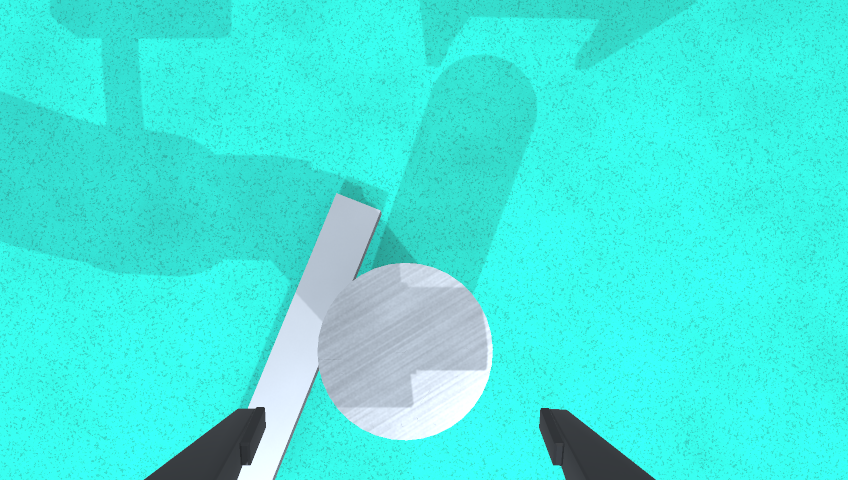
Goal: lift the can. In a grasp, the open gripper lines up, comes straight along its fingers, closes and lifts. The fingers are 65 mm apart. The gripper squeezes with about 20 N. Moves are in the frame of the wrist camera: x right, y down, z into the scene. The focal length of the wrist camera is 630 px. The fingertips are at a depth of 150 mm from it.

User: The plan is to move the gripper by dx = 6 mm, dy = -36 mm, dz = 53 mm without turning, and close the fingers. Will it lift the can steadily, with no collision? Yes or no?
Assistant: No

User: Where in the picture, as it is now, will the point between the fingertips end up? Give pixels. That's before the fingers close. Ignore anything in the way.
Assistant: [426, 259]

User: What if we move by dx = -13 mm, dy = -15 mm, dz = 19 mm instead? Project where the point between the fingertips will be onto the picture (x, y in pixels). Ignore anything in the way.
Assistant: [358, 342]

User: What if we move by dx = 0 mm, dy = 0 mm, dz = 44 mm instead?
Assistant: [408, 377]

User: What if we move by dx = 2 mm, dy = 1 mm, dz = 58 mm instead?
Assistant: [415, 371]

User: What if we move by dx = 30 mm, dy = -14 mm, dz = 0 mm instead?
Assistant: [530, 357]
